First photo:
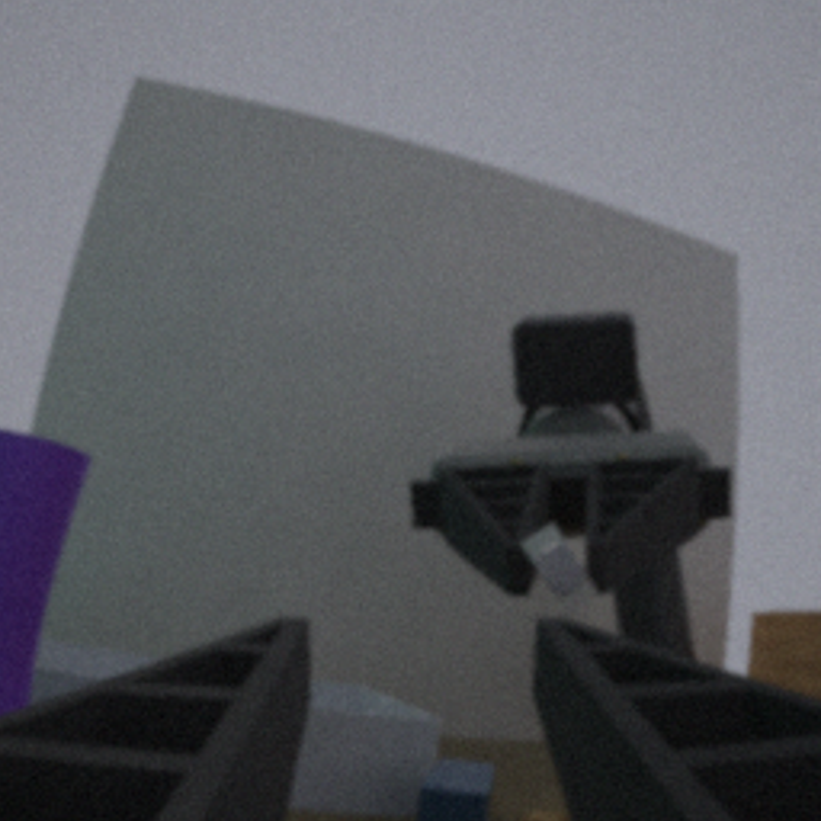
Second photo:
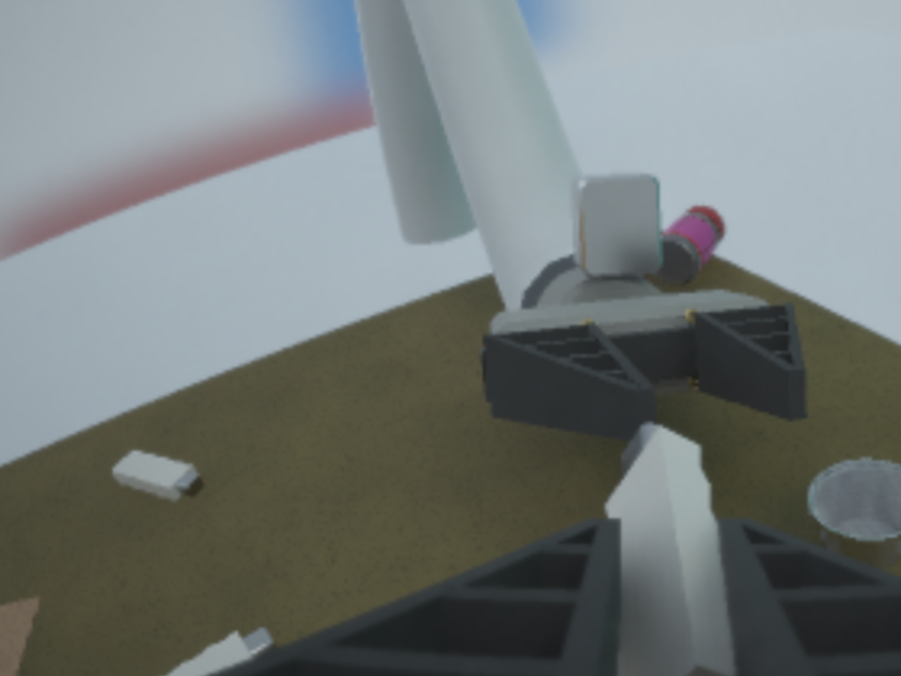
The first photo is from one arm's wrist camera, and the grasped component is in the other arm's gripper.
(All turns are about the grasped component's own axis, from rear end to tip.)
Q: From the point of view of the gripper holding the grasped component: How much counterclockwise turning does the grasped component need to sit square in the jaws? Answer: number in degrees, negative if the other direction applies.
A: +31
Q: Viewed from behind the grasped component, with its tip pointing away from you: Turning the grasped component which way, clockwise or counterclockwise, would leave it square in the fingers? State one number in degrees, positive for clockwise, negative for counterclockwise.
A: -31
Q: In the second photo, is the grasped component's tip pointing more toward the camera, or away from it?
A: Away
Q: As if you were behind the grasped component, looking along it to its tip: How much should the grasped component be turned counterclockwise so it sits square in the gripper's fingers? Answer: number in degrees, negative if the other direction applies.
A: +31
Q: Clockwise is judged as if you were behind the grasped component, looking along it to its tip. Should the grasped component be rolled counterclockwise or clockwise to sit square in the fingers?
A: Counterclockwise
